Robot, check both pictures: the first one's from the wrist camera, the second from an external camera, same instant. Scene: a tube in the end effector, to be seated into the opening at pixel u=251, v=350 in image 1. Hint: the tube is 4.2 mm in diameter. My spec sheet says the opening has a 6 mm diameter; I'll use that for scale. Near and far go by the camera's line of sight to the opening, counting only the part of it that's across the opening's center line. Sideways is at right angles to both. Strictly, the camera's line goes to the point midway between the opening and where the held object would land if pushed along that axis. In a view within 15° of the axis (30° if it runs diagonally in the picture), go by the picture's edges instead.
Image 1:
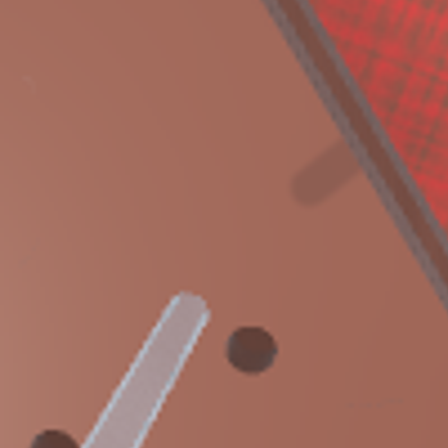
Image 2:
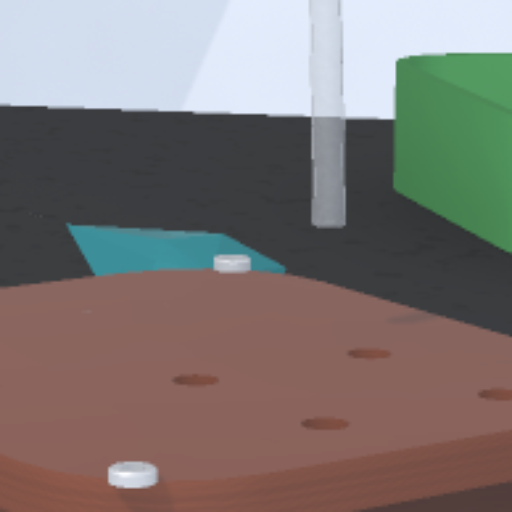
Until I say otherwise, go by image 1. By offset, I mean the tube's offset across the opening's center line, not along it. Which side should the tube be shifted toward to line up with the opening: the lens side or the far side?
the far side
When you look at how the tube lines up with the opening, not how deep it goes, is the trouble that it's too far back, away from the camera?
No
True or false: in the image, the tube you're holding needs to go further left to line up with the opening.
False
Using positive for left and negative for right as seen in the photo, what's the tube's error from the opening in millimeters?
+8.0 mm
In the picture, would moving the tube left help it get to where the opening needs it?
No
